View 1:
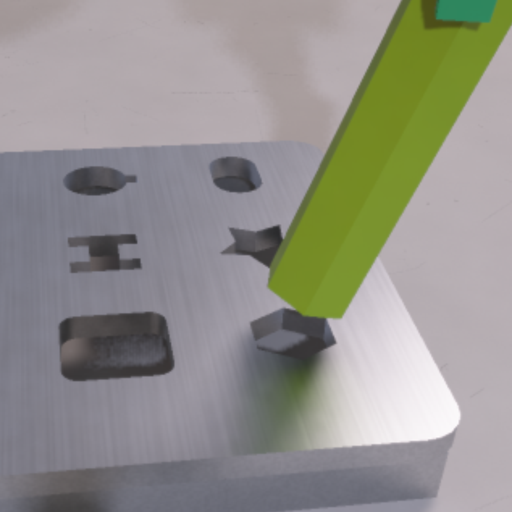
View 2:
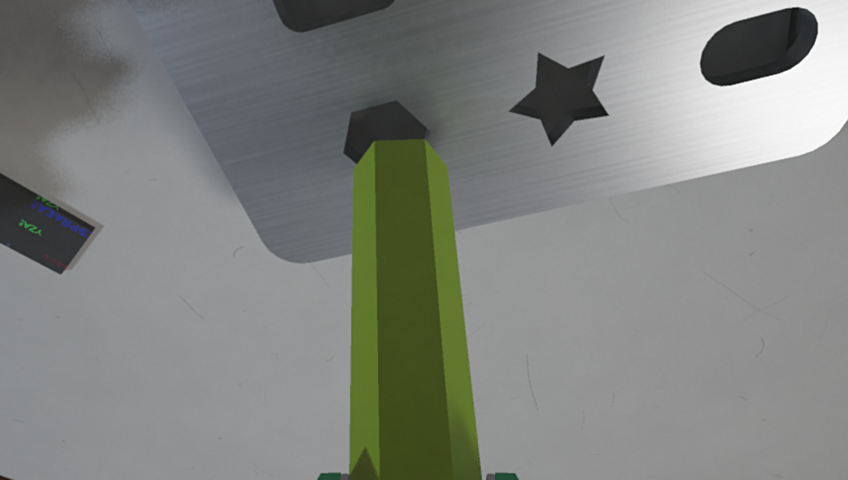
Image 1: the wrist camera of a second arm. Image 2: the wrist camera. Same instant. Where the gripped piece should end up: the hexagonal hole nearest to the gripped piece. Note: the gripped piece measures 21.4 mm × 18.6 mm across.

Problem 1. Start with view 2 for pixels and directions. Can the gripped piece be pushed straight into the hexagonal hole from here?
No. Swing the gripped piece's rear end 5.1° left and 20.2° towards the camera, pivoting on its tip. Roll it 15.4° counterclockwise, as seen from its rear end. Shift the gripped piece 3.8 mm left and 1.6 mm towards the camera. Then guide it straight in.
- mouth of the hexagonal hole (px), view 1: (292, 332)
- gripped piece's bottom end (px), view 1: (305, 292)
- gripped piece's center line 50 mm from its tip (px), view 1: (416, 84)
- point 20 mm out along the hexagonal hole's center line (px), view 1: (299, 256)
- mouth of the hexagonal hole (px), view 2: (386, 142)
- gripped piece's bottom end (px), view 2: (400, 168)
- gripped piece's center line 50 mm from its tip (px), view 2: (411, 386)
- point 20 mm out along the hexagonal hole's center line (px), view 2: (381, 186)
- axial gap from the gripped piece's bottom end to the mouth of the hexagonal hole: 9.0 mm
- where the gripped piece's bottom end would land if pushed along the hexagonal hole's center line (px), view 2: (401, 149)
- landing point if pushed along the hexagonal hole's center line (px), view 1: (301, 325)
